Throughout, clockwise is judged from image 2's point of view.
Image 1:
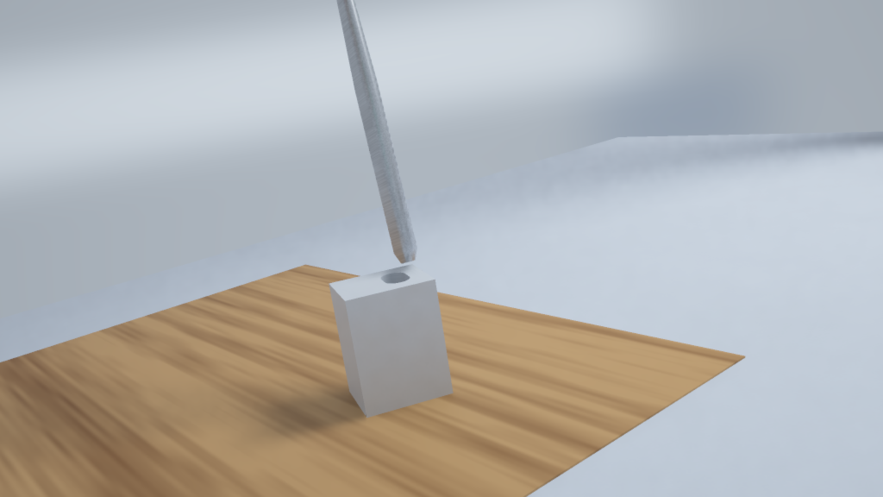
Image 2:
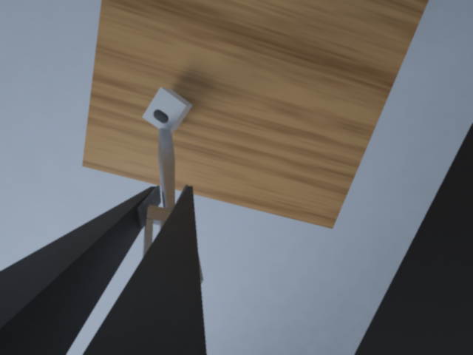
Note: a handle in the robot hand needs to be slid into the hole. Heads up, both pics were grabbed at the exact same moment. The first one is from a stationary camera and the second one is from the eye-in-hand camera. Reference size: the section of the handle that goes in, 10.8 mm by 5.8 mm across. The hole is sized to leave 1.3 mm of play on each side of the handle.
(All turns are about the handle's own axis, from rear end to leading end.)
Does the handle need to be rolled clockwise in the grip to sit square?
no
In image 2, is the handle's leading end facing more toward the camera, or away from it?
away
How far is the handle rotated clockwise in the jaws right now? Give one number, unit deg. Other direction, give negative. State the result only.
23
